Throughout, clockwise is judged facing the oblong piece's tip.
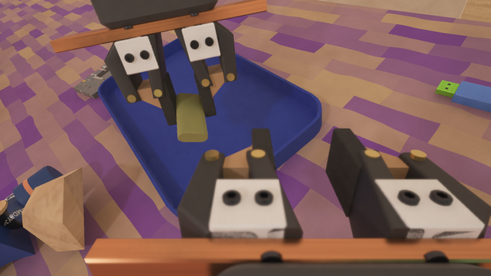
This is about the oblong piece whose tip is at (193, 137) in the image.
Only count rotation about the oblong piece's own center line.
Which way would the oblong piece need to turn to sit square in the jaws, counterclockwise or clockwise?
Counterclockwise

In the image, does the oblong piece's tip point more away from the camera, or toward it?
Toward
